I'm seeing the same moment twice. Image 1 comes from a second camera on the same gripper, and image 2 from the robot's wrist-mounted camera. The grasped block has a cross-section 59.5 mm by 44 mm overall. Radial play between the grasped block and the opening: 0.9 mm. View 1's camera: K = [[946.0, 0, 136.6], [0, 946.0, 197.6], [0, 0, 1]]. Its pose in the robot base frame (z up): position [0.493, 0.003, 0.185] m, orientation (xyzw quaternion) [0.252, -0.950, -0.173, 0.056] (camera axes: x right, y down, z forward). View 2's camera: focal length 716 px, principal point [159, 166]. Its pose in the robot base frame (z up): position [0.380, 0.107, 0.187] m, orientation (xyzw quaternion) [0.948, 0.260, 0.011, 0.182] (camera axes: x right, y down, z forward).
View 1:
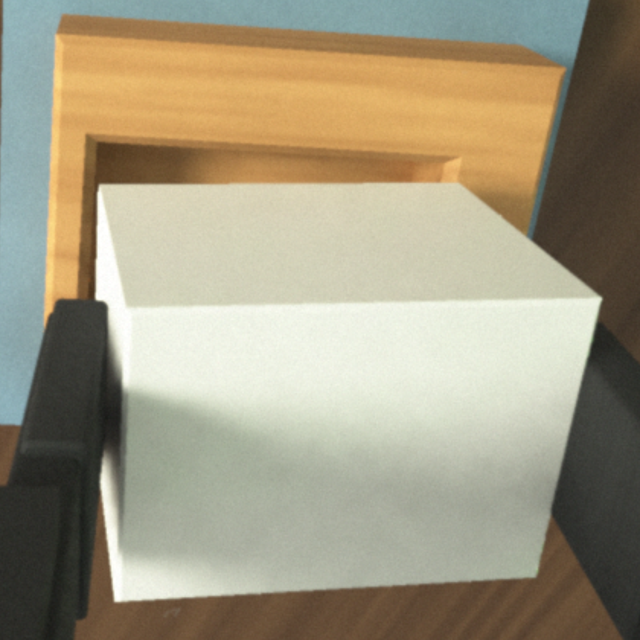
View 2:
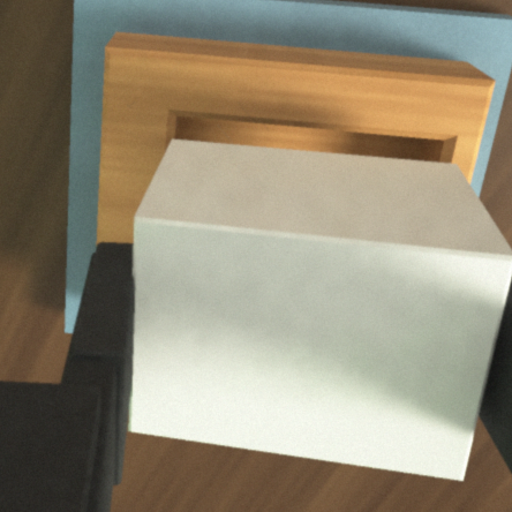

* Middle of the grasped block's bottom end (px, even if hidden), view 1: [270, 303]
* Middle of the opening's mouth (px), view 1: [258, 275]
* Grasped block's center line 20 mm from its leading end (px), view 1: [302, 365]
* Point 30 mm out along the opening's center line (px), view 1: [286, 361]
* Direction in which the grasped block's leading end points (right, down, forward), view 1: [-0.11, -0.36, 0.93]
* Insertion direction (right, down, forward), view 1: [-0.02, -0.36, 0.93]
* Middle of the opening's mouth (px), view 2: [296, 221]
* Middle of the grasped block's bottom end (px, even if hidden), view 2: [299, 242]
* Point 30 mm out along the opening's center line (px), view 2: [312, 285]
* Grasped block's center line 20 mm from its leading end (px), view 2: [301, 287]
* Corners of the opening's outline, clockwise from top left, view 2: [176, 118], [447, 142], [407, 316], [161, 292]
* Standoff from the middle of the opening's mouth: 11 mm
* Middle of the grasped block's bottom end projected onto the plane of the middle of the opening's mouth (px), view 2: [294, 221]
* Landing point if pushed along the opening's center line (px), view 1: [261, 275]
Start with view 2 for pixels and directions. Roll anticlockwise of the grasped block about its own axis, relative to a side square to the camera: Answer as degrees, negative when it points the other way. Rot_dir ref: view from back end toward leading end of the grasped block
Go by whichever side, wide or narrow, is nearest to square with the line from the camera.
-8
